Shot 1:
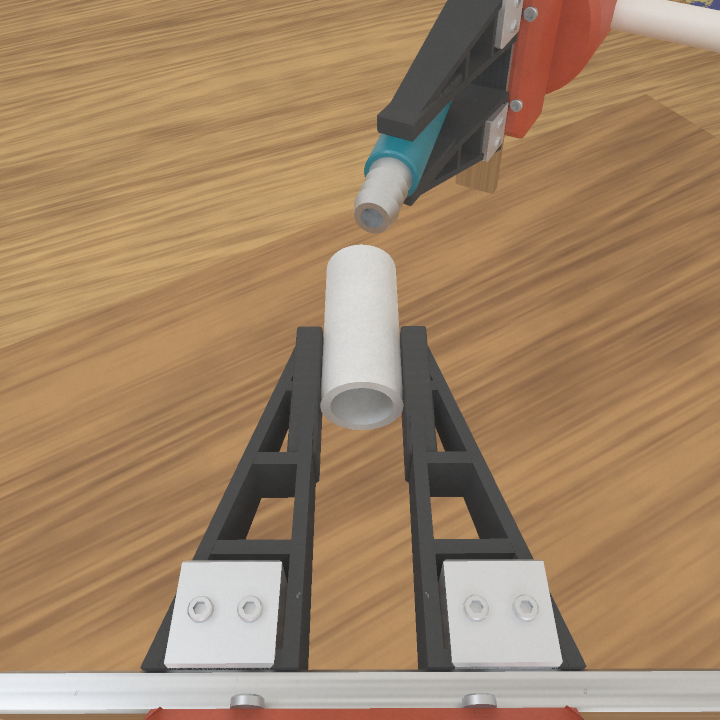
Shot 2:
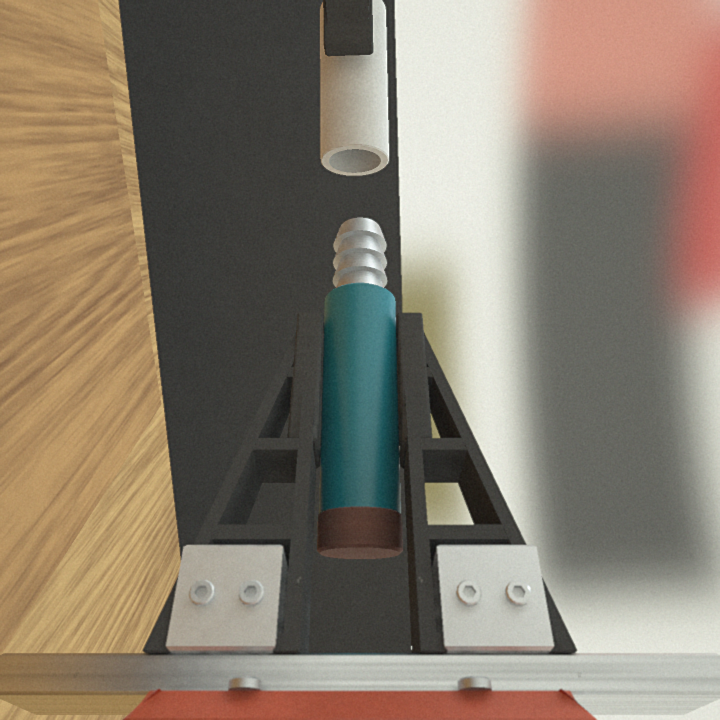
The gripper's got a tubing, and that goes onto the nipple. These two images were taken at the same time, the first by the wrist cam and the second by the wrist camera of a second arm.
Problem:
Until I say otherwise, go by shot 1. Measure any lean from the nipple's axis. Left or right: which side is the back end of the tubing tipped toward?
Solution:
Right
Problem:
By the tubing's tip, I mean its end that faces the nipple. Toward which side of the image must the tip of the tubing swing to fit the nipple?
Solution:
Right
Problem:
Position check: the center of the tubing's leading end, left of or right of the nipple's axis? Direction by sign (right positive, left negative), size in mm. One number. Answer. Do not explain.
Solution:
3
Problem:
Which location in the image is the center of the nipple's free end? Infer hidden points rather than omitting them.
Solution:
[371, 218]
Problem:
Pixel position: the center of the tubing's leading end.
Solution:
[361, 270]
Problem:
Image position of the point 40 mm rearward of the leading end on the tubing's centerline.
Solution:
[361, 392]
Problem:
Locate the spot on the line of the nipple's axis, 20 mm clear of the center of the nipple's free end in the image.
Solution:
[351, 263]
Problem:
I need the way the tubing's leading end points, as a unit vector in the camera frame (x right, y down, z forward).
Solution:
[0.00, -0.77, 0.63]
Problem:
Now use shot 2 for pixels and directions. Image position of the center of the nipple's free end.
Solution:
[360, 230]
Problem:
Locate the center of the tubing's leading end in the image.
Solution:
[354, 161]
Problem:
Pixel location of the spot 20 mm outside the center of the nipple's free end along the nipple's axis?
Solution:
[360, 170]
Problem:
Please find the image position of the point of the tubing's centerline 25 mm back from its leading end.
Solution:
[353, 75]
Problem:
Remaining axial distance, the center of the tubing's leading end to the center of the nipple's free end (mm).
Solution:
20 mm
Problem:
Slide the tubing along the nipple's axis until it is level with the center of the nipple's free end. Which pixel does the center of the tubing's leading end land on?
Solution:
[354, 223]
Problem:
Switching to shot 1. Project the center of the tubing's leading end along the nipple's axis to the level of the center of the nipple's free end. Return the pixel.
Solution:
[381, 223]
